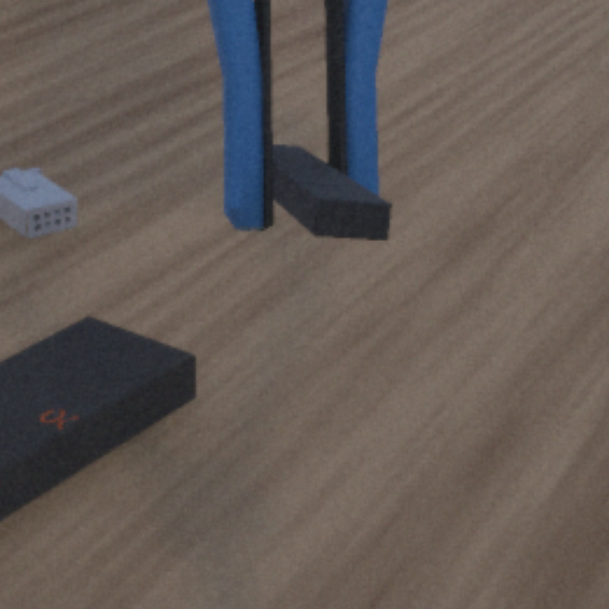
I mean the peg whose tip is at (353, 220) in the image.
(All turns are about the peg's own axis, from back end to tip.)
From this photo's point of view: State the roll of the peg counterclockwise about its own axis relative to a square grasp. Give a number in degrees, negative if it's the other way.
-4.1
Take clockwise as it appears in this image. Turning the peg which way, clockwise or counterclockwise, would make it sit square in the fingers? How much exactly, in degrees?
counterclockwise, 4.1 deg
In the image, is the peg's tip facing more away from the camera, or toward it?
toward
